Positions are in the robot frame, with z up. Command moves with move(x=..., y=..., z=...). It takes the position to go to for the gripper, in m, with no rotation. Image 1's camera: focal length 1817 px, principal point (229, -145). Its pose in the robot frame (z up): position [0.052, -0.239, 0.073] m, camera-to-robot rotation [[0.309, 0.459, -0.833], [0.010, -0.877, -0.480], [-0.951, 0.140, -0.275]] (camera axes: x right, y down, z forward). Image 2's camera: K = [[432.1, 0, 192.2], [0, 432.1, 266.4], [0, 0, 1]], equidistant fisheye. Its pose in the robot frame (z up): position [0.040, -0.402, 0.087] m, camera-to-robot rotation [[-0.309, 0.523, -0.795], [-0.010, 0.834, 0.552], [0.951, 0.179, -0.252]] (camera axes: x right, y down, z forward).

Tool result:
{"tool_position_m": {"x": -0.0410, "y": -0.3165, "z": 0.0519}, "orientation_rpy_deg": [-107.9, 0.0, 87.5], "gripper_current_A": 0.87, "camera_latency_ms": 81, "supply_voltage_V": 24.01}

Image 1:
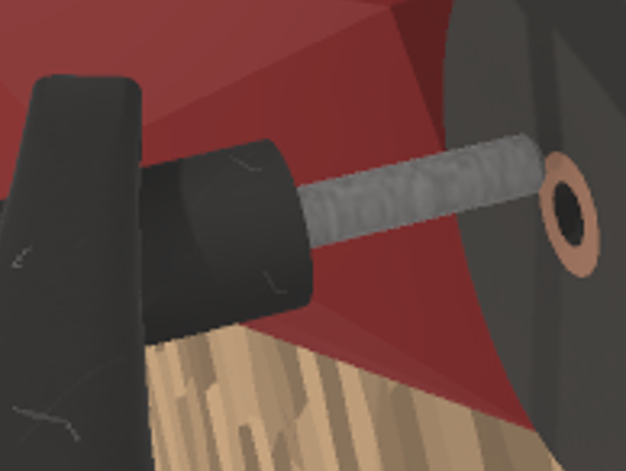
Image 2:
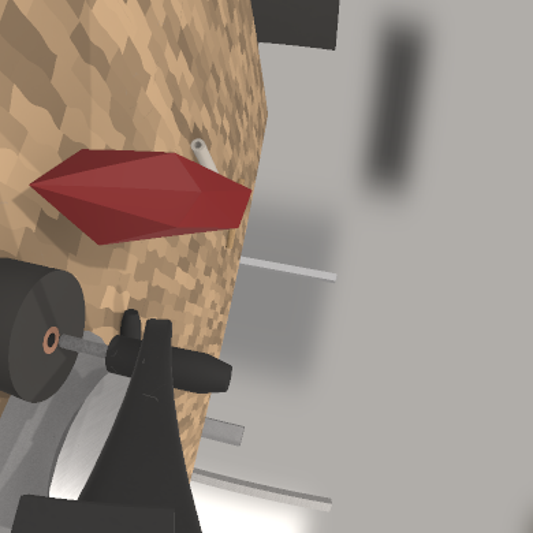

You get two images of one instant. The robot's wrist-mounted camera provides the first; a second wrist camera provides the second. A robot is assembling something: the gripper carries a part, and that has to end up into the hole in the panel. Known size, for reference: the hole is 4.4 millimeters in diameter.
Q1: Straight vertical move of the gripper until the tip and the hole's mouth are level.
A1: move(x=-0.0410, y=-0.3165, z=0.0508)
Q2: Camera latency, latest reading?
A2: 81 ms
